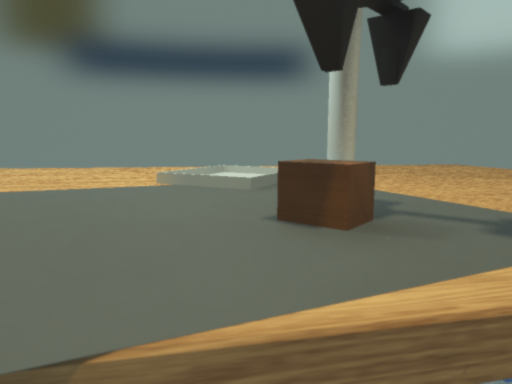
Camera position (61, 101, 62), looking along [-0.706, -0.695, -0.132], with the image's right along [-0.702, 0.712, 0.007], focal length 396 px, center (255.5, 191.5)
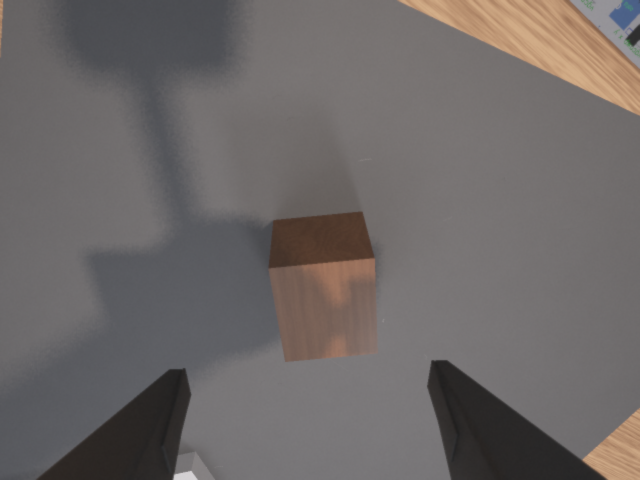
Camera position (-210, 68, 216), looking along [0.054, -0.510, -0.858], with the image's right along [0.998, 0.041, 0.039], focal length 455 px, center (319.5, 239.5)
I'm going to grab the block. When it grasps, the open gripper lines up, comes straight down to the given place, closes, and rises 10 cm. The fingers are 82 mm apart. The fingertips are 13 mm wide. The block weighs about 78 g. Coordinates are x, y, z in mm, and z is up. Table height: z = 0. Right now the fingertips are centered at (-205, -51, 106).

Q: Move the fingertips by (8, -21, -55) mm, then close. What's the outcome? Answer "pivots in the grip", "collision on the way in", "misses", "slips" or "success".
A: misses
